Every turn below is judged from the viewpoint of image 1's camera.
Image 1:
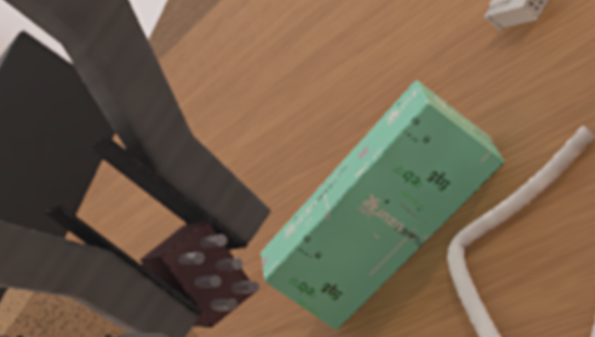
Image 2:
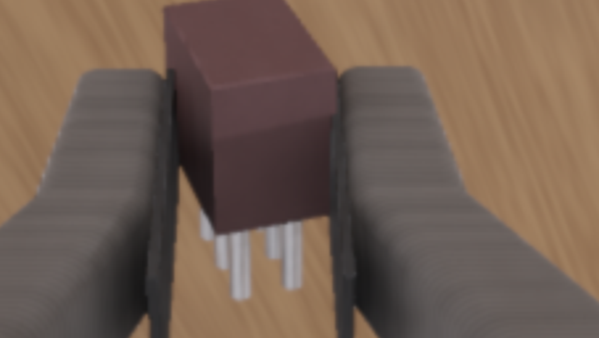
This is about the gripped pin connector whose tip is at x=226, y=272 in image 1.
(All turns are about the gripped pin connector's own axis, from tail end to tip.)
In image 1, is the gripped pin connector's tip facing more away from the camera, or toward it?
Toward
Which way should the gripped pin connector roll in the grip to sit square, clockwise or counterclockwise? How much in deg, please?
Counterclockwise, 17.1°
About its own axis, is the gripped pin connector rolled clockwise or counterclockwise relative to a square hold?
Clockwise
